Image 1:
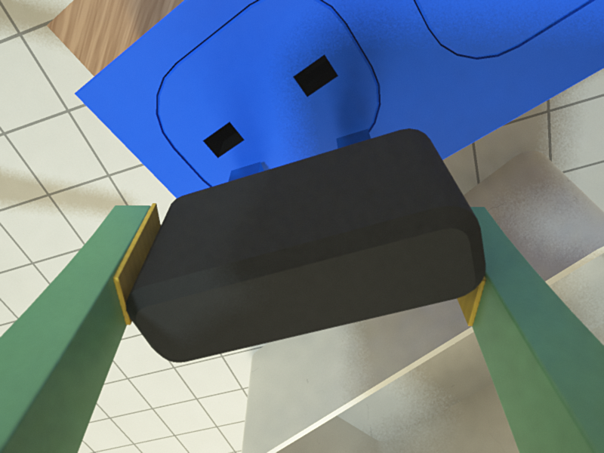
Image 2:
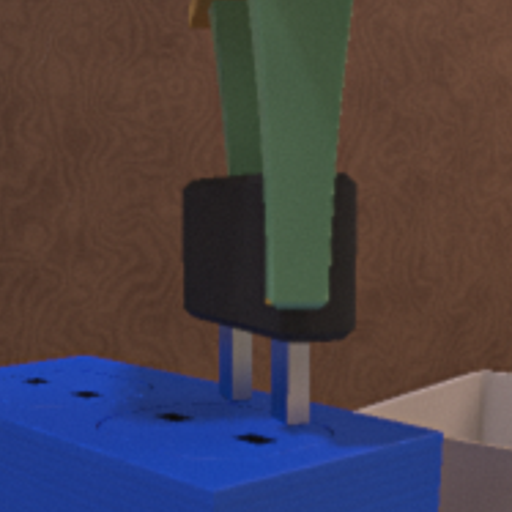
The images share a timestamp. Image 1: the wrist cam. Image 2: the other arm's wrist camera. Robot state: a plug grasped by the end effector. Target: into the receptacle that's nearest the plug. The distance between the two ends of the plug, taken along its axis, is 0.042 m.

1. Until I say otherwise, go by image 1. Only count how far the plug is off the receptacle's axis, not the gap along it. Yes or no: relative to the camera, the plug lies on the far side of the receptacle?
Yes
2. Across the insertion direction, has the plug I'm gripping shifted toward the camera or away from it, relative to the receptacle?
It has shifted away from the camera.
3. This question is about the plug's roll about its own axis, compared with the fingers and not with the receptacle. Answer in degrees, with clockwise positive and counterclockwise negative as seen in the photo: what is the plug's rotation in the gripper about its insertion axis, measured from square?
-19°
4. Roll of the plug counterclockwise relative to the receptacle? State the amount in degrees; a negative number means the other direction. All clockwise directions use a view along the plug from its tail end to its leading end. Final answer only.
-17
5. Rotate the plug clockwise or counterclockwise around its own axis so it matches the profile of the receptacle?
Counterclockwise
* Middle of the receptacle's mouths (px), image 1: (267, 109)
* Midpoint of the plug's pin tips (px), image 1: (300, 158)
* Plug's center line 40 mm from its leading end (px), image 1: (300, 291)
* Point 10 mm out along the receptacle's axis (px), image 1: (264, 129)
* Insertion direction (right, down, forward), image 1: [0.00, -0.55, 0.83]
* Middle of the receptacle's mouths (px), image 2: (212, 427)
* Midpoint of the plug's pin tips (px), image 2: (261, 410)
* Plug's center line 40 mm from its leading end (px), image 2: (261, 187)
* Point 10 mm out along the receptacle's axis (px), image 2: (211, 370)
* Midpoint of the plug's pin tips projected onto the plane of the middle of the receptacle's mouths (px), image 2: (261, 418)
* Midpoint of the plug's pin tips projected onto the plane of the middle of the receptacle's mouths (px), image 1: (300, 154)
